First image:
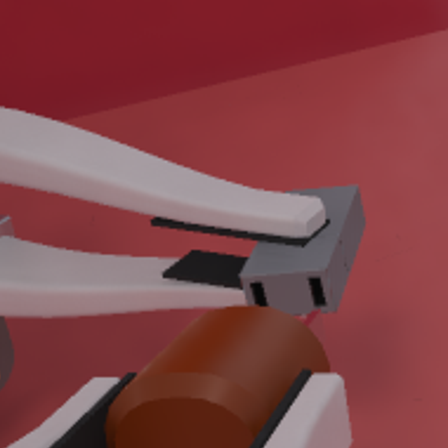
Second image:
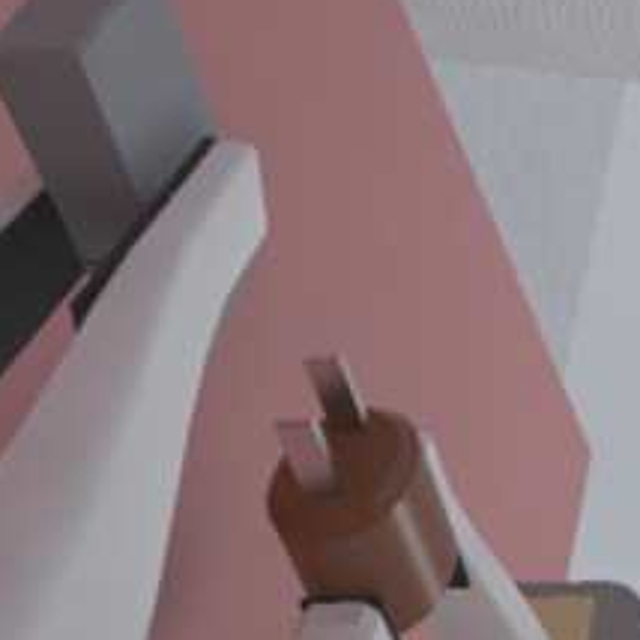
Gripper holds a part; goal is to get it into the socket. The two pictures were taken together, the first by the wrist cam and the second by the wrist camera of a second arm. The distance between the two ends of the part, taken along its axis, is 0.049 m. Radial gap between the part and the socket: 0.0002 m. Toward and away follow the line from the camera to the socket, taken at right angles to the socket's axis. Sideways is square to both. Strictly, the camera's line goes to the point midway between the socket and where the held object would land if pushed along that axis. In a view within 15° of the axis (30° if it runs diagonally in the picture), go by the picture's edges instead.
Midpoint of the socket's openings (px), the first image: (288, 294)
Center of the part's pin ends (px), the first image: (288, 325)
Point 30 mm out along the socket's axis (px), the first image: (258, 364)
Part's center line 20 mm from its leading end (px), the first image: (253, 370)
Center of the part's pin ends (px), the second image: (308, 389)
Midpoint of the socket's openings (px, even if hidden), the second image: (196, 301)
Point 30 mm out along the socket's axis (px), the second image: (250, 431)
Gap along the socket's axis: 28.3 mm
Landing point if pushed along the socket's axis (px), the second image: (264, 265)
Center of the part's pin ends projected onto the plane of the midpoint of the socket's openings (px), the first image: (313, 263)
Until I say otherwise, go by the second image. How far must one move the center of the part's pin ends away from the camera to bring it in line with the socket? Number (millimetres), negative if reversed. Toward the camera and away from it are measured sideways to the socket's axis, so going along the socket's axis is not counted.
-1.6
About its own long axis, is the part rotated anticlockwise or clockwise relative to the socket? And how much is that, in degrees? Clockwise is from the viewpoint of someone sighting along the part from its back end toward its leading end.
0.2 degrees anticlockwise
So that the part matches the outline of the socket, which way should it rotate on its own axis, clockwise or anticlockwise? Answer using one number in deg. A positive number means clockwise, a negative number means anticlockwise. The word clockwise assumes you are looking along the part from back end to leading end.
0.2
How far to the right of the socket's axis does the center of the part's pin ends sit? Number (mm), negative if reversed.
9.9
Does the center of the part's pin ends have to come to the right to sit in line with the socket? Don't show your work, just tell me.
No
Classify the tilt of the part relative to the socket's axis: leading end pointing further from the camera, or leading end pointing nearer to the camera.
Further
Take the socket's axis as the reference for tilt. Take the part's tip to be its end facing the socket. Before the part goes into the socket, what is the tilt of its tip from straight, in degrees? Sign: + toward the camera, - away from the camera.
-7.7°
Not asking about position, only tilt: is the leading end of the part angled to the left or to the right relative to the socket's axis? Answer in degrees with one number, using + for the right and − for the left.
-2.2
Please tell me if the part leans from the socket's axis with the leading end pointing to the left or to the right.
Left
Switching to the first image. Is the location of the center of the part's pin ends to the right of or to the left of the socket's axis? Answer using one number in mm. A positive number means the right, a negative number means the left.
2.3
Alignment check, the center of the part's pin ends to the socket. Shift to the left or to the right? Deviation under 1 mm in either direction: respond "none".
Left
